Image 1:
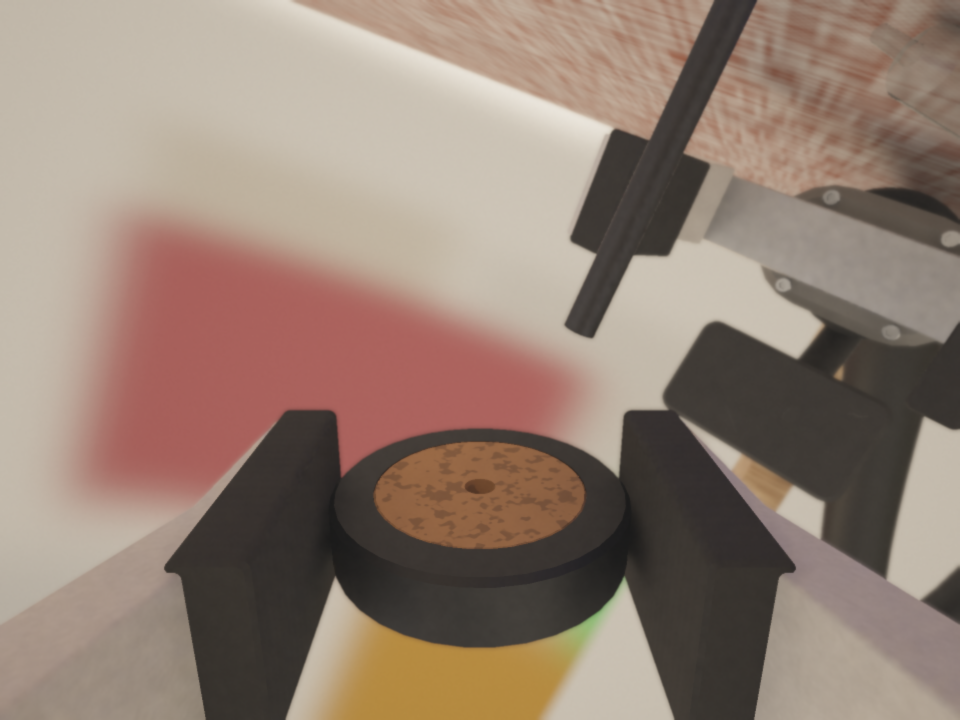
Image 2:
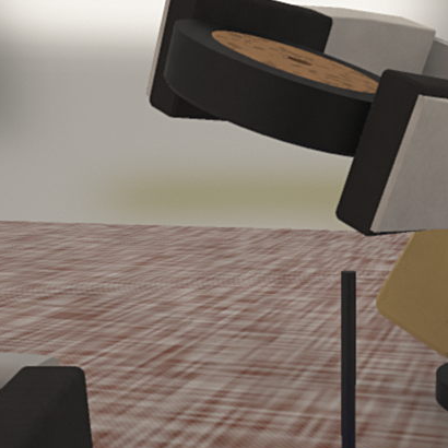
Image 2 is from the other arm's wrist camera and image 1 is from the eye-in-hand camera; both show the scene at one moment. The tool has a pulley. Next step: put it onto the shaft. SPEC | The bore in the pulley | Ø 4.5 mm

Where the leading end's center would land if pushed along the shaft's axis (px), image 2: [287, 288]
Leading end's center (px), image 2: [284, 112]
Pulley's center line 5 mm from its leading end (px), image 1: [479, 516]
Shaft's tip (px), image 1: [578, 331]
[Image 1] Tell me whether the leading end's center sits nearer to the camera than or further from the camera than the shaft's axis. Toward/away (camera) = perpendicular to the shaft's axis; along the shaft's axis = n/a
Further
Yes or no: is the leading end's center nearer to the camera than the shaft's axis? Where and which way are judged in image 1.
No
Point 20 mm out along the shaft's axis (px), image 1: [500, 496]
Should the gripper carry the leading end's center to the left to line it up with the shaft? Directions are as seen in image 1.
No
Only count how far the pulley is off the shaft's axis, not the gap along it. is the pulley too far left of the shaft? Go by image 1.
yes
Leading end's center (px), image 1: [479, 486]
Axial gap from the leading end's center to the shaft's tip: 32 mm
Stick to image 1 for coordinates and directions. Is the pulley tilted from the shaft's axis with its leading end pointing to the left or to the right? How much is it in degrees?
Left, 22°
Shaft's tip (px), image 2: [348, 271]
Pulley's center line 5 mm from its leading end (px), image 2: [292, 84]
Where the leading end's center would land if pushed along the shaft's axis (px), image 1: [570, 288]
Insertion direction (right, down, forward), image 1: [0.37, -0.87, -0.32]
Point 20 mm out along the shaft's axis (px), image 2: [348, 173]
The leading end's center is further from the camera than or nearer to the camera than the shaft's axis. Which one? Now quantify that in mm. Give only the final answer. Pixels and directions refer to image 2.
Nearer, 17 mm
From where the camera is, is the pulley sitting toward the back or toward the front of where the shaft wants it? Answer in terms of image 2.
front
